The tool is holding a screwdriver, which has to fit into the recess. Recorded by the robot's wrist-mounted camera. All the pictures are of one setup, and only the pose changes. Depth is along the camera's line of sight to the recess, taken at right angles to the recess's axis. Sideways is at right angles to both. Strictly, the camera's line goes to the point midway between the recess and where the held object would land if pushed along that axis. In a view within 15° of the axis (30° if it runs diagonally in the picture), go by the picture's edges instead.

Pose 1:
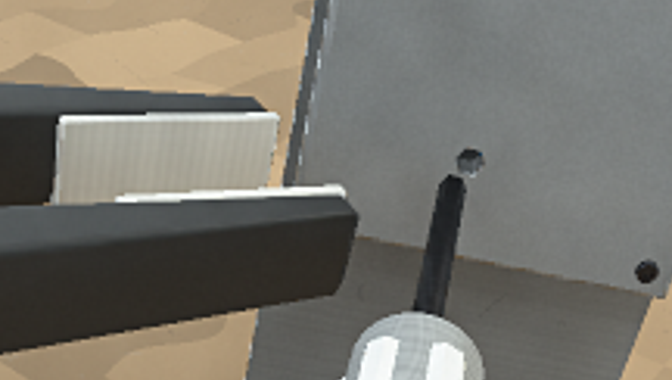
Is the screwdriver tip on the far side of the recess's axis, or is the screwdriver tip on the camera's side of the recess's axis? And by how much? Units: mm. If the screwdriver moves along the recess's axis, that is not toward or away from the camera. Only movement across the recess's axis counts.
far side, 2.1 mm
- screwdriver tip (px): x=452, y=186
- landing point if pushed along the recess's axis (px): x=452, y=175

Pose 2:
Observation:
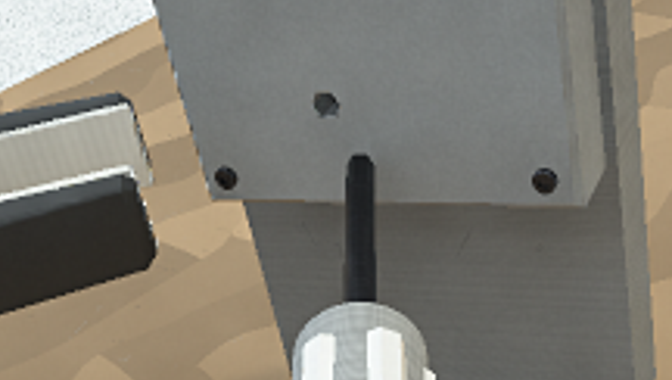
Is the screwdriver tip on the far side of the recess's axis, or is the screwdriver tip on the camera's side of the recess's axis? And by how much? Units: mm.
far side, 3.6 mm
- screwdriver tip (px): x=360, y=164
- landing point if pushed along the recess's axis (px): x=362, y=161

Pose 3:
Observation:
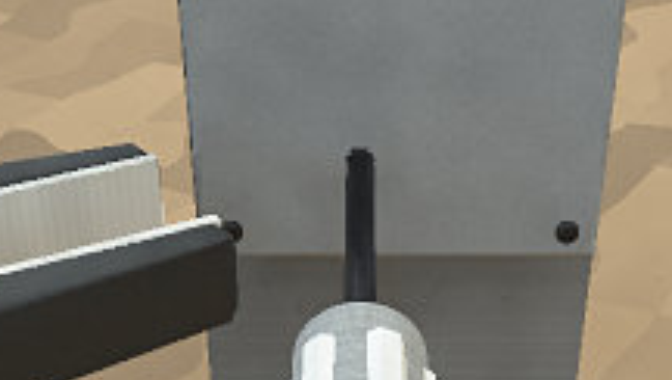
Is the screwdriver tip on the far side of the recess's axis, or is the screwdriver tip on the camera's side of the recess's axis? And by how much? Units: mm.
0.0 mm
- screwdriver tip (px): x=360, y=164
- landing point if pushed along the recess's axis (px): x=360, y=160

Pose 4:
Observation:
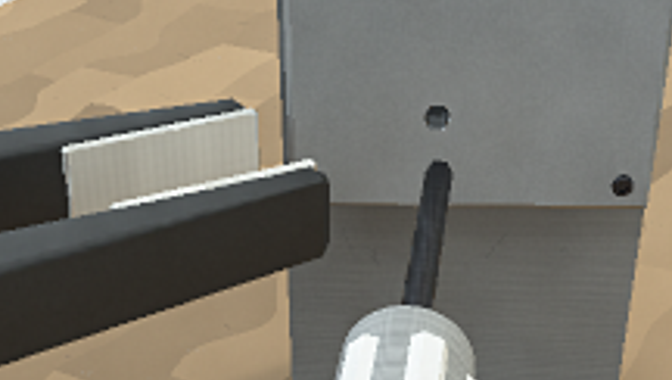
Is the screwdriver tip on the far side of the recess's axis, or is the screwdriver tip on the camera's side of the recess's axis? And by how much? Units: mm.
camera's side, 3.6 mm
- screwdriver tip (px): x=439, y=171
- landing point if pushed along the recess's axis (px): x=435, y=97

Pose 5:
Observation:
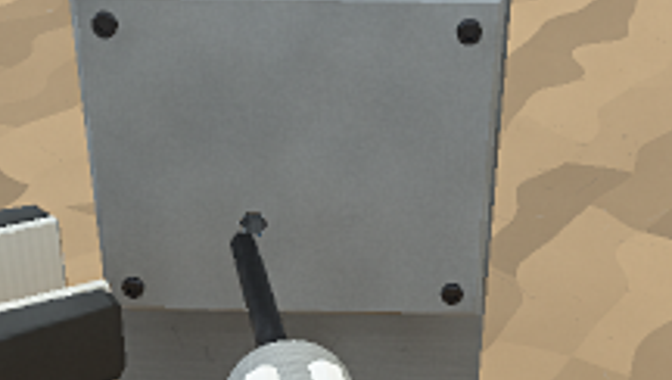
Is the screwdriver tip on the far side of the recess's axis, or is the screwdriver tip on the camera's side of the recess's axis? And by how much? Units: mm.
camera's side, 0.9 mm
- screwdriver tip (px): x=243, y=242
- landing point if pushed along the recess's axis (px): x=247, y=218

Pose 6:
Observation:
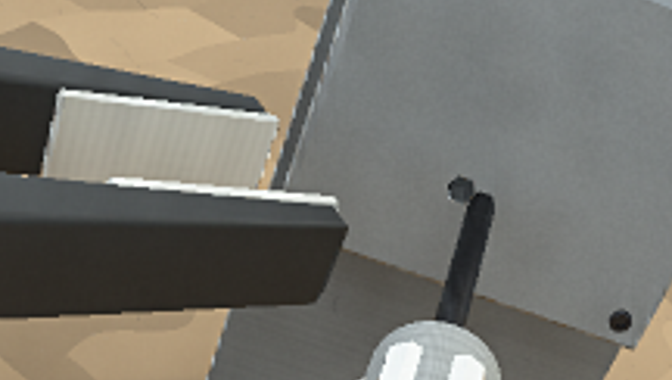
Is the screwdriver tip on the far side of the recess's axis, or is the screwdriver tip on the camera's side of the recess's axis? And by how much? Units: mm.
far side, 1.3 mm
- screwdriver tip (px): x=482, y=203
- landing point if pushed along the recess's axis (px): x=482, y=196

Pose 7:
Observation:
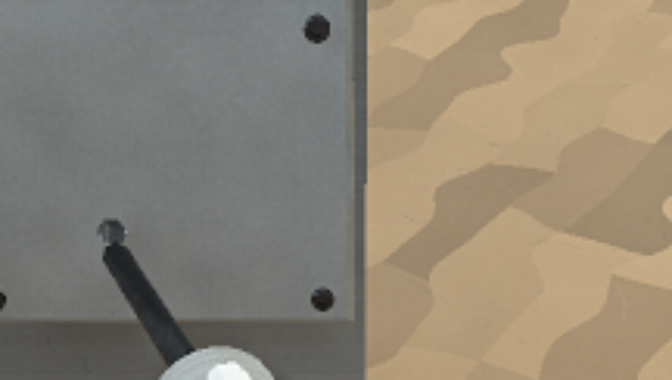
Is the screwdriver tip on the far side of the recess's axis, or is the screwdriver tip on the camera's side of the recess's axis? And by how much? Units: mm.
0.0 mm
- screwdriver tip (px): x=114, y=253
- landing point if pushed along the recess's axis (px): x=120, y=234

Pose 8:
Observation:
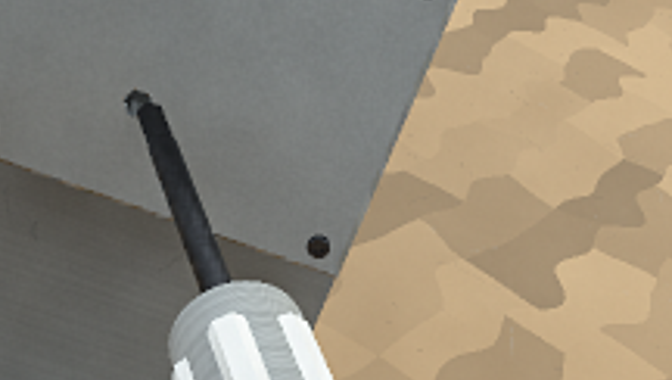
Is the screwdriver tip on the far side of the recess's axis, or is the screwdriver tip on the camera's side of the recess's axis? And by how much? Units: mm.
camera's side, 1.6 mm
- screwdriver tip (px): x=150, y=114
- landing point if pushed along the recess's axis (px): x=154, y=100
